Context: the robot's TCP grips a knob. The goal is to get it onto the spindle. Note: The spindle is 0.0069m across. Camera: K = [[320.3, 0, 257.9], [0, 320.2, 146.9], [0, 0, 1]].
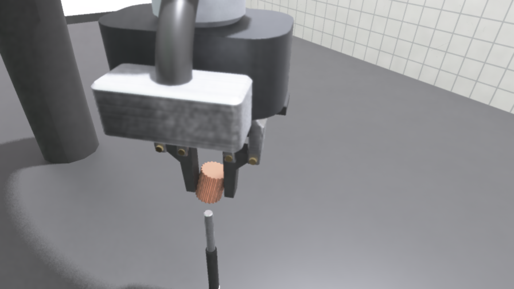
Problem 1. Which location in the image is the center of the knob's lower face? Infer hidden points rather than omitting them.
(208,194)
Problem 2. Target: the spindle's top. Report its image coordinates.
(208,212)
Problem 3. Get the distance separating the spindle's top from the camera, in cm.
25.1 cm
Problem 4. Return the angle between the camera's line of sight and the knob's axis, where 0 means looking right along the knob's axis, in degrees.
48 degrees
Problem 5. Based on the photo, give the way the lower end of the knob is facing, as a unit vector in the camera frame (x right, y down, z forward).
[-0.27, 0.81, 0.52]
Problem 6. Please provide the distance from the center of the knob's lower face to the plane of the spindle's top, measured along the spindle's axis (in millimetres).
18.7 mm
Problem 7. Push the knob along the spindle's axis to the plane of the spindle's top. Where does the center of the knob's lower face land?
(209,212)
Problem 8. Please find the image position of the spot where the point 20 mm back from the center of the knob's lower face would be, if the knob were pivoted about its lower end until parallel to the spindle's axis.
(206,172)
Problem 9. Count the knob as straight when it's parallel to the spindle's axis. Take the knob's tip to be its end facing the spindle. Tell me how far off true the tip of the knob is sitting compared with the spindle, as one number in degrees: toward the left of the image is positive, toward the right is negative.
14°
